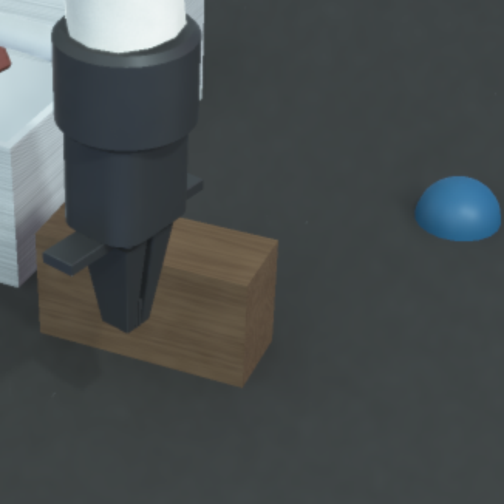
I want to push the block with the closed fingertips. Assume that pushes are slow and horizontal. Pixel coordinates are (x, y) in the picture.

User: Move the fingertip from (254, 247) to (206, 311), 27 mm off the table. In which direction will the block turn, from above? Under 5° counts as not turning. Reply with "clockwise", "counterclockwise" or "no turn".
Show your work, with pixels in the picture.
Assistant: In the picture, it goes mostly down.
The center of mass is at (155, 287). Projected to the push's height, it's at (155, 294).
The push's line passes right of the center of mass.
Pushing down, right of the center of mass, turns it clockwise.
Answer: clockwise
